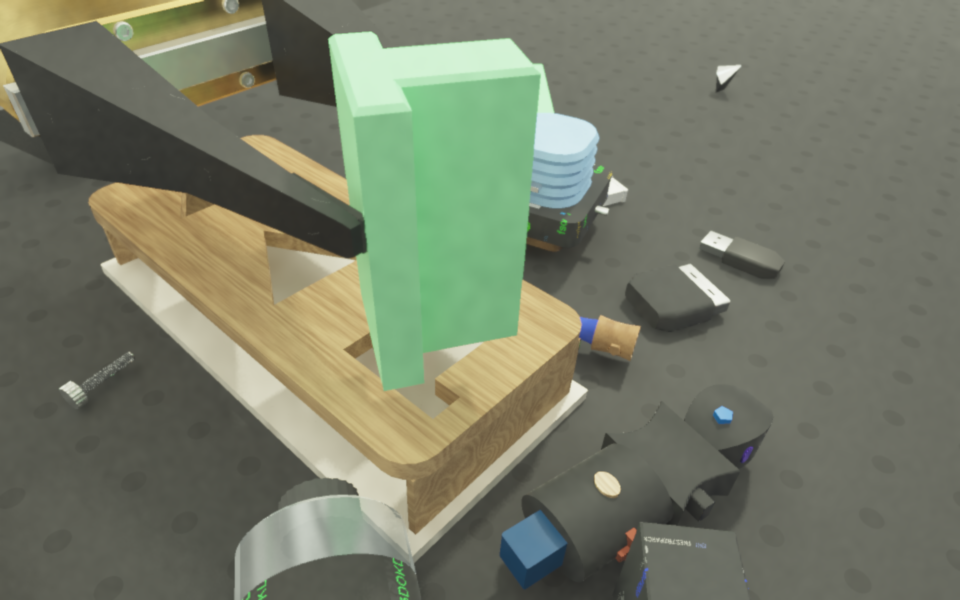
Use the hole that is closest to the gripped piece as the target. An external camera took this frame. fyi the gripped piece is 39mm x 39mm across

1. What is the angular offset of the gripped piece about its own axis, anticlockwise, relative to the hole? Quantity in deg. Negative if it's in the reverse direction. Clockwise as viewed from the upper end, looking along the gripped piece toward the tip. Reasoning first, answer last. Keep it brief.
Across its tip, its midline runs from (376, 340) to (503, 317)
Matched to the hole, that would run from (392, 363) to (484, 298)
So it's rolled about 32° clockwise
Answer: -32
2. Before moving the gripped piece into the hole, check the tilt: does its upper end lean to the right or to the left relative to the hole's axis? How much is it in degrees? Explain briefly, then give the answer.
Tip at (441, 329)
50 mm back along its center line: (438, 171)
If it were straight, that would be at (441, 170)
The difference has a component of 3.5 px to the left
At about 4.36 px/mm, that's 3.5 / 4.36 = 0.8 mm
Its upper end leans asin(0.8 / 50) = 1° that way, so its tip points to the right
Answer: 1° left
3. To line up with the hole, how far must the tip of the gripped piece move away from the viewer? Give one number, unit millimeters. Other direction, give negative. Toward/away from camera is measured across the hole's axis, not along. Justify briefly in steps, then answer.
Tip at (441, 329), hole at (433, 348)
Gap along the axis ≈ 20.2 mm
Pushed straight in, it lands at (440, 378)
Its miss has a component of 29.5 px toward the viewer
Scale that way ≈ 2.34 px/mm
Offset = 29.5 / 2.34 = 12.6 mm
Answer: +12.6
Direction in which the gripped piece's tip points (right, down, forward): [-0.02, 0.75, 0.66]
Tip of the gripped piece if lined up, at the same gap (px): (432, 299)
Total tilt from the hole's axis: 1°
